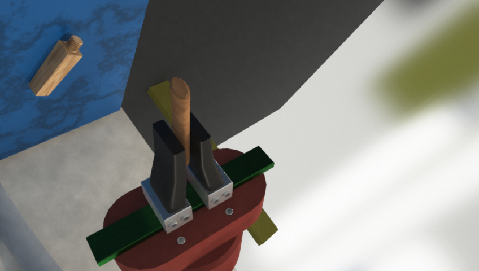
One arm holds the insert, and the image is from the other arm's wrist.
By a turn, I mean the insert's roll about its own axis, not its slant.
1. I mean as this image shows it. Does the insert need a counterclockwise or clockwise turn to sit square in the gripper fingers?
Counterclockwise
